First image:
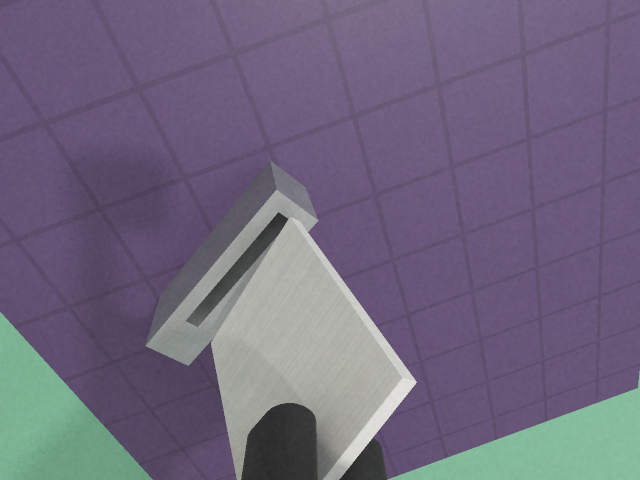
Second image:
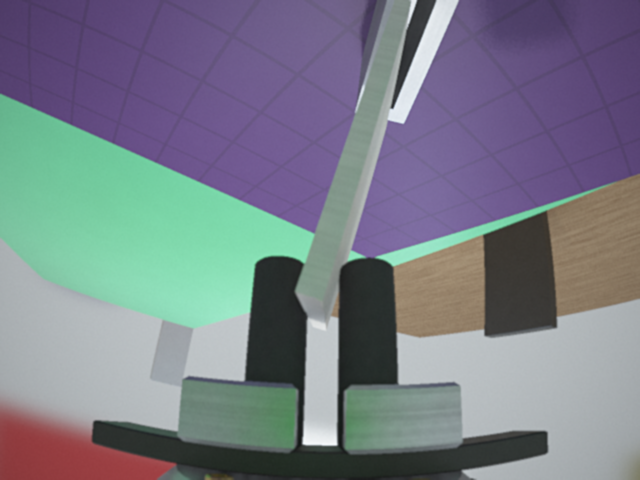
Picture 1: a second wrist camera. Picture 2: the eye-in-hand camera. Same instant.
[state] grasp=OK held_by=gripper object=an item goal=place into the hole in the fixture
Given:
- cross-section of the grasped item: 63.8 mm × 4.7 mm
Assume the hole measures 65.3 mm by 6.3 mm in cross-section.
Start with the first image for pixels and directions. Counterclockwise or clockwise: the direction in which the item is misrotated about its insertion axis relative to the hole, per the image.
counterclockwise
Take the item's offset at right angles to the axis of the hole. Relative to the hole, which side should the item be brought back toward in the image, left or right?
Left
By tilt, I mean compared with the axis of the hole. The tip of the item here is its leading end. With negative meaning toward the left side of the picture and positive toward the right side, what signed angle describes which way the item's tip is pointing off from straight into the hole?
-10°
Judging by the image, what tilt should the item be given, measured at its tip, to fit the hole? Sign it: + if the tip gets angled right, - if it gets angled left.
10°
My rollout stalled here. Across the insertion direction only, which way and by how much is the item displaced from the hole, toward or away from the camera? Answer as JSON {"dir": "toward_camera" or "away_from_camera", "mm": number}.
{"dir": "toward_camera", "mm": 0.7}
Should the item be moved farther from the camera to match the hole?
Yes
